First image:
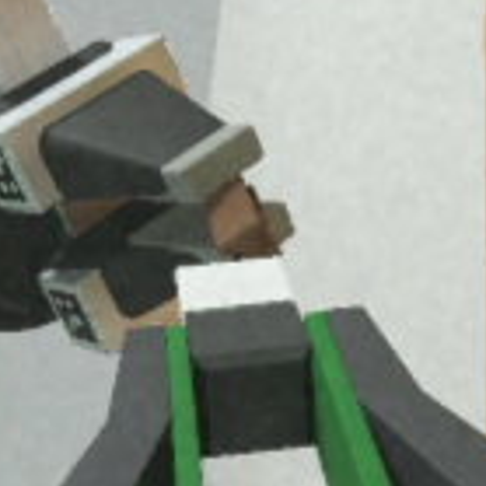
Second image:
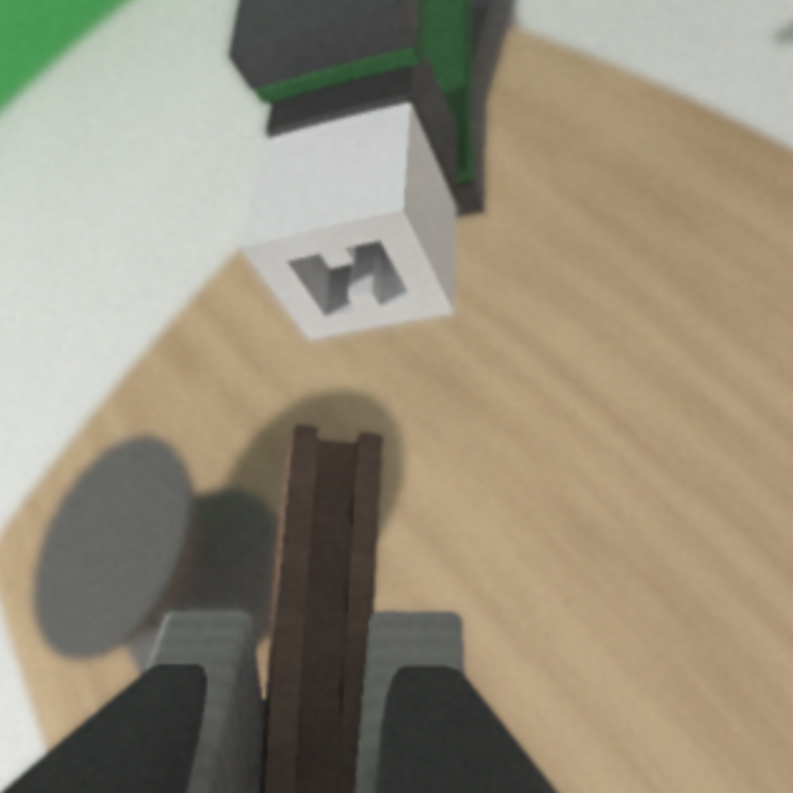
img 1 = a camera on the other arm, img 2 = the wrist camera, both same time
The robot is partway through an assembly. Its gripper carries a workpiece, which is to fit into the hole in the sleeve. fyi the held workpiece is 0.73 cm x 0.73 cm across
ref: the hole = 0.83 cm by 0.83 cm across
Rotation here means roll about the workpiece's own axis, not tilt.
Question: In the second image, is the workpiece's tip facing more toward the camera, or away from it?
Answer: Away
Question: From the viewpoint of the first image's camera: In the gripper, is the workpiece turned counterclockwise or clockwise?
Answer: Counterclockwise
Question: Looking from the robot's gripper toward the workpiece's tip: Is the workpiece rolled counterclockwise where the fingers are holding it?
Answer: No
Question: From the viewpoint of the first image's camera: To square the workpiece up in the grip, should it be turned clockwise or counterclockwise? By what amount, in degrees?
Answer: Clockwise, 14°
